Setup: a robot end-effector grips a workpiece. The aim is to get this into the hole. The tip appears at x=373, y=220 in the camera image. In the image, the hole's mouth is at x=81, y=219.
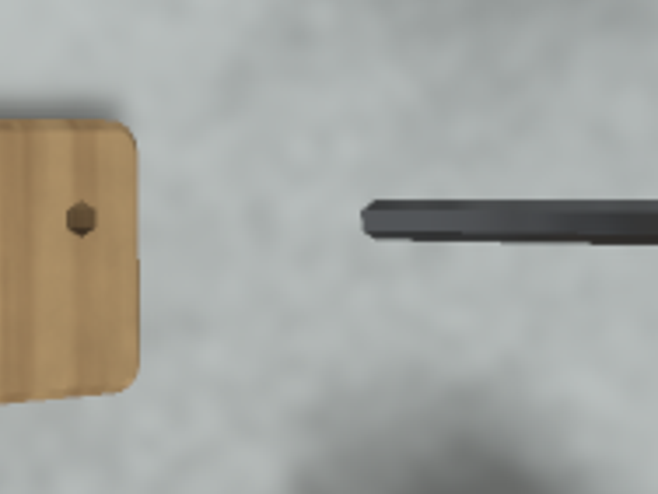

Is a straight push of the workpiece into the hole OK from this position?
Yes. It's lined up and straight, so slide it straight in.

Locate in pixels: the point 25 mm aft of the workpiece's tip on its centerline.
x=605, y=222

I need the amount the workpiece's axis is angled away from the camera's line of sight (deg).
39°

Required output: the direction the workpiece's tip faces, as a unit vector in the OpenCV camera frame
[-0.70, 0.02, 0.71]

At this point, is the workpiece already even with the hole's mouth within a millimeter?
No

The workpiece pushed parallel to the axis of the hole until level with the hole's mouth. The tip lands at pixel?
x=81, y=218
